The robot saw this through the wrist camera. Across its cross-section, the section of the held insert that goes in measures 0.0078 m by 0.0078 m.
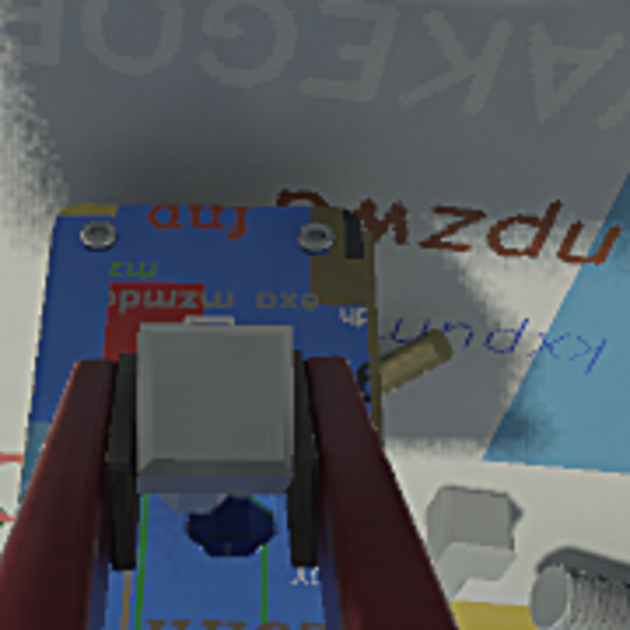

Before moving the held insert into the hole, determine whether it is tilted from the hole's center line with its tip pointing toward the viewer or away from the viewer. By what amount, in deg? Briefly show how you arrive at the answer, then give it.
Tip at (193, 472)
30 mm back along its center line: (215, 401)
If it were straight, that would be at (185, 273)
The difference has a component of 111.3 px toward the viewer
At about 10.21 px/mm, that's 111.3 / 10.21 = 10.9 mm
Its tail end leans asin(10.9 / 30) = 21° that way, so its tip points away from the viewer
Answer: Away, 21°

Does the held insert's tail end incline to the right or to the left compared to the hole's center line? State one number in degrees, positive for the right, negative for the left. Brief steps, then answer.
Tip at (193, 472)
30 mm back along its center line: (215, 401)
If it were straight, that would be at (185, 273)
The difference has a component of 28.5 px to the right
At about 12.8 px/mm, that's 28.5 / 12.8 = 2.2 mm
Its tail end leans asin(2.2 / 30) = 4° that way, so its tip points to the left
Answer: 4

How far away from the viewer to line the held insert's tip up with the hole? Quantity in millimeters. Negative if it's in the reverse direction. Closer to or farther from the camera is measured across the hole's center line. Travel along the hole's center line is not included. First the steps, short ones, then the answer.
Tip at (193, 472), hole at (231, 515)
Gap along the axis ≈ 8.0 mm
Pushed straight in, it lands at (194, 515)
Its miss has a component of 1.7 px away from the viewer
Scale that way ≈ 8.69 px/mm
Offset = 1.7 / 8.69 = 0.2 mm
Answer: -0.2

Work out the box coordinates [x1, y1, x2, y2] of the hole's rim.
[186, 477, 275, 555]

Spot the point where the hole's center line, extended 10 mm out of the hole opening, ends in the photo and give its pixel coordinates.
(231, 462)

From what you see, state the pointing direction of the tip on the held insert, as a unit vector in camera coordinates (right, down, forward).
[-0.07, 0.28, 0.96]
